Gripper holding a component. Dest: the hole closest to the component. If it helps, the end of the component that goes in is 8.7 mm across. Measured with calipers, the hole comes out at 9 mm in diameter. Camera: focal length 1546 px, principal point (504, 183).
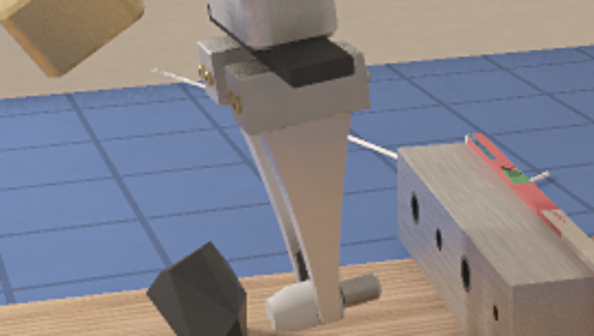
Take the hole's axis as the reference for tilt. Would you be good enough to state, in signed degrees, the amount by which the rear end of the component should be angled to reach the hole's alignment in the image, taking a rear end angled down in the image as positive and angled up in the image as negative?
-9°
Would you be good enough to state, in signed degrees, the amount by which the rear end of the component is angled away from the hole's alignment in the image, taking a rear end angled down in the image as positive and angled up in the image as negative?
+9°
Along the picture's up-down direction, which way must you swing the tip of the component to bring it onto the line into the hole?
Downward
